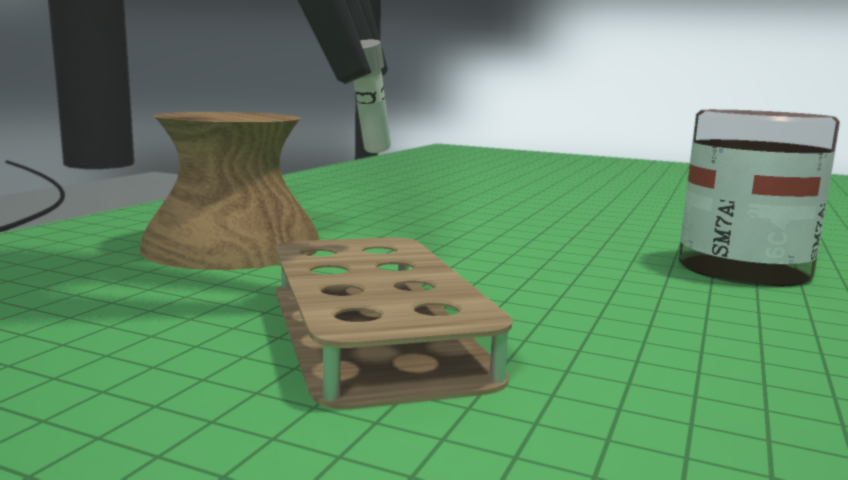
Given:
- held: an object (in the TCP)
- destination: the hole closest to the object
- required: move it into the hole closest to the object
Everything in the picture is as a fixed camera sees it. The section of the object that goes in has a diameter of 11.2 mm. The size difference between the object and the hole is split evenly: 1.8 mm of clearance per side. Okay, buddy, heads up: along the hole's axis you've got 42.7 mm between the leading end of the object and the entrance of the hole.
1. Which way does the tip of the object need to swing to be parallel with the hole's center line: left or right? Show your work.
Tip at [378, 148]
30 mm back along its center line: [367, 76]
If it were straight, that would be at [379, 73]
The difference has a component of 11.8 px left
At about 2.52 px/mm, that's 11.8 / 2.52 = 4.7 mm
Its tail end leans asin(4.7 / 30) = 9° that way, so its tip points right
Final answer: left
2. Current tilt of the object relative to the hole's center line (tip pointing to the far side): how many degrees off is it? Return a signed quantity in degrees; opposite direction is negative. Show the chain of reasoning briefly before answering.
If it were straight, the object would be seen about 84° from end-on
It's seen about 69° from end-on
Its tail end leans 84 - 69 = 15° to the near side, so its tip points to the far side
Final answer: 15
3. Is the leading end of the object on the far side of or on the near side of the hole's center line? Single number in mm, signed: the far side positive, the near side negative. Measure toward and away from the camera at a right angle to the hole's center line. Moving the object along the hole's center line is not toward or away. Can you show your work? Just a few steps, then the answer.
Tip at [378, 148], hole at [379, 248]
Gap along the axis ≈ 42.7 mm
Pushed straight in, it lands at [376, 248]
Its miss has a component of 0.3 px to the far side
Scale that way ≈ 0.58 px/mm
Offset = 0.3 / 0.58 = 0.5 mm
Final answer: 0.5
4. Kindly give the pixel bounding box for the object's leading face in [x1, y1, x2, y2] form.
[366, 143, 390, 152]
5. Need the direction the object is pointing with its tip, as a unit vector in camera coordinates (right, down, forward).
[0.11, 0.87, 0.48]
